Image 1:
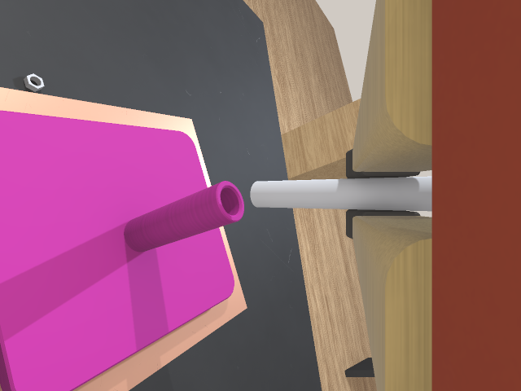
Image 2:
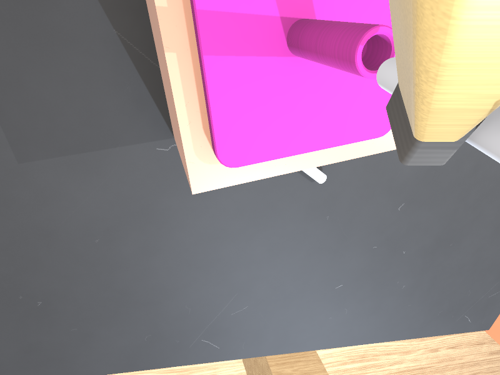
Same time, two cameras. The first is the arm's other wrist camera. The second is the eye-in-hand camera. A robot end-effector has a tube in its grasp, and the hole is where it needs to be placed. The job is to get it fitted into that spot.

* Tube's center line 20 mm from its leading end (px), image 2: [423, 89]
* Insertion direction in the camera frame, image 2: [-0.29, -0.45, 0.84]
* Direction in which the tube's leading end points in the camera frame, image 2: [0.00, -0.47, 0.88]
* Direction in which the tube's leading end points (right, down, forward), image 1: [-0.84, 0.00, 0.54]
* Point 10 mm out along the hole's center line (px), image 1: [253, 192]
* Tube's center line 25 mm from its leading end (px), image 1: [323, 194]
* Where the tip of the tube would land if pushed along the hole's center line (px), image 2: [375, 69]
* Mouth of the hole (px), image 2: [378, 53]
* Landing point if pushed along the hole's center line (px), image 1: [239, 200]
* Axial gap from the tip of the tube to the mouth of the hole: 8 mm
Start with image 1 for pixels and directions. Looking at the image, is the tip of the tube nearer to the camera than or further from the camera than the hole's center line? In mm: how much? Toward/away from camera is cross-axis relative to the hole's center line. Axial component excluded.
5 mm further
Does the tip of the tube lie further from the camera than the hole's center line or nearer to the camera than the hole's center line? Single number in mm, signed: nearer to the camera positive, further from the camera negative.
-5
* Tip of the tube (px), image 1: [257, 194]
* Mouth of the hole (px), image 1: [231, 200]
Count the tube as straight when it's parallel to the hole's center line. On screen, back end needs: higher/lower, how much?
Higher, 17°
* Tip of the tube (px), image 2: [392, 74]
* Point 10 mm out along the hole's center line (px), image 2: [400, 57]
